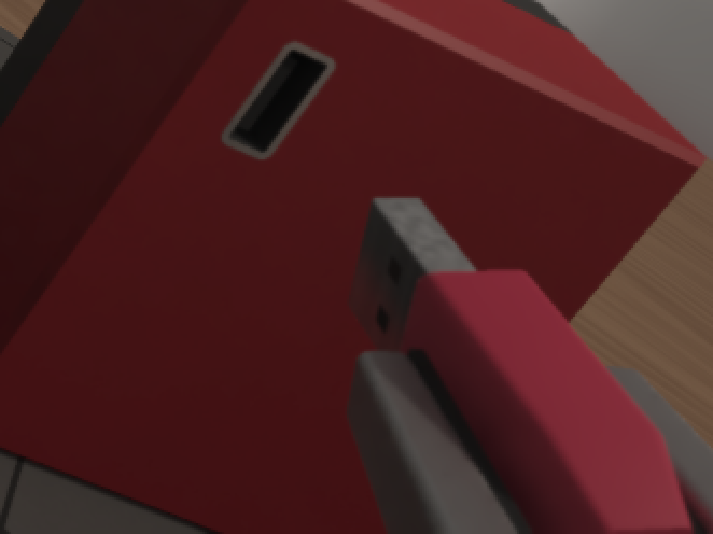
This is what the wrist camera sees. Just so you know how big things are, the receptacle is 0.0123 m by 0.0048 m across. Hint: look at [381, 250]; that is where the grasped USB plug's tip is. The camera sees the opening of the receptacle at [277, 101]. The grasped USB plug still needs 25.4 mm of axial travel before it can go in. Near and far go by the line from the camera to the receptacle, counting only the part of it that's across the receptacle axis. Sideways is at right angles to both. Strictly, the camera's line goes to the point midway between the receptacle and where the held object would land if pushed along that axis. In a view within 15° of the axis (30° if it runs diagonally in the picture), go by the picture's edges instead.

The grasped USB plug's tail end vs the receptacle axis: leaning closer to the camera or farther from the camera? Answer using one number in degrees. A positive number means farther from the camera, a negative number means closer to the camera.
+2
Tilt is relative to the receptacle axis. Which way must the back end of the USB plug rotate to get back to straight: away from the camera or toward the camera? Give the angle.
Toward the camera, 2°
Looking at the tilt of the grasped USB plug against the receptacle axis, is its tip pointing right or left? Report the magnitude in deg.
1° left
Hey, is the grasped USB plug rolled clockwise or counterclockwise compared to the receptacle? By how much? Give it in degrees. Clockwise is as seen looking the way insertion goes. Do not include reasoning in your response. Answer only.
25° counterclockwise
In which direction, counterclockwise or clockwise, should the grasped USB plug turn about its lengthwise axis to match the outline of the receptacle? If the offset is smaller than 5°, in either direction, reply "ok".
Clockwise
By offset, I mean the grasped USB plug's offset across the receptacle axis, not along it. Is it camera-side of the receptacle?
Yes.
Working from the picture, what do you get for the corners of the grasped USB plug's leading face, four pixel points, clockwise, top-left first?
[370, 196], [419, 195], [392, 303], [345, 304]
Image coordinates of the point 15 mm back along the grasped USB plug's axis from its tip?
[470, 373]
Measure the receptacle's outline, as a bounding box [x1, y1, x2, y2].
[227, 47, 328, 153]
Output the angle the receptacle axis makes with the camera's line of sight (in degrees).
39
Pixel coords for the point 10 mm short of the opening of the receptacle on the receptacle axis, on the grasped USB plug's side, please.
[315, 156]
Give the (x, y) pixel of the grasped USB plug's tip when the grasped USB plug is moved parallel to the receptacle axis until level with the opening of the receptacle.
[276, 95]
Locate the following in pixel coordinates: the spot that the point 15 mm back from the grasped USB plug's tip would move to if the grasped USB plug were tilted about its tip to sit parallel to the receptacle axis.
[463, 370]
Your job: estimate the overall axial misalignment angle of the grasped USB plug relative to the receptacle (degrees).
3
